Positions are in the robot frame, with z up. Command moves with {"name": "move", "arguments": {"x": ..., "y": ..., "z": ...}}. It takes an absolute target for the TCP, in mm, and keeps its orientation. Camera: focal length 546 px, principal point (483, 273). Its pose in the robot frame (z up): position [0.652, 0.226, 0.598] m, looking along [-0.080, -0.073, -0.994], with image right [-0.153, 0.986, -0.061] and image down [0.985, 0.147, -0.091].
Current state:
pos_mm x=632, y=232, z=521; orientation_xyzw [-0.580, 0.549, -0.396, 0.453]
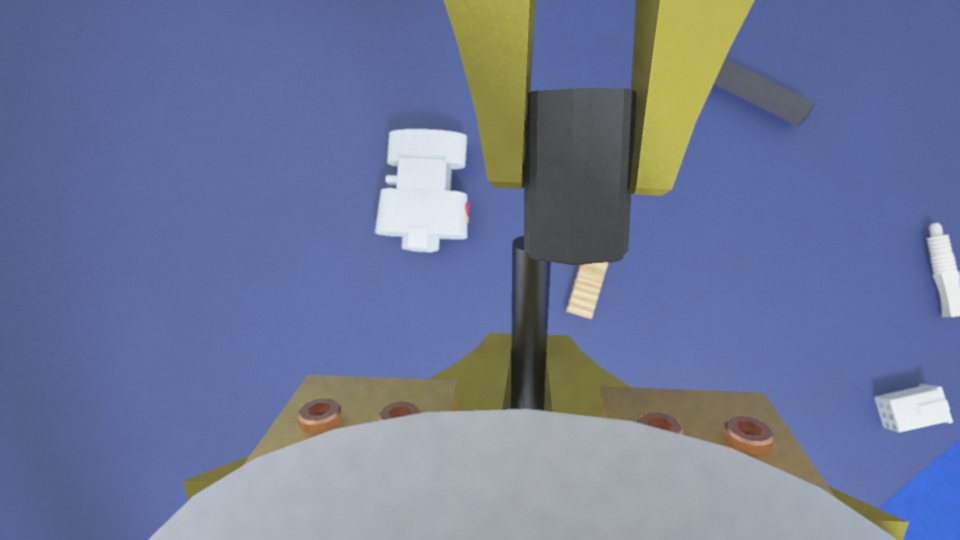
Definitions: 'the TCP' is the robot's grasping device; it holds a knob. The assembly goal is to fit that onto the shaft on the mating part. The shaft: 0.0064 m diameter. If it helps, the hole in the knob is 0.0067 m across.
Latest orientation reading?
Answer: [-0.580, 0.549, -0.396, 0.453]

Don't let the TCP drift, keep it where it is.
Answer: {"name": "move", "arguments": {"x": 632, "y": 232, "z": 521}}
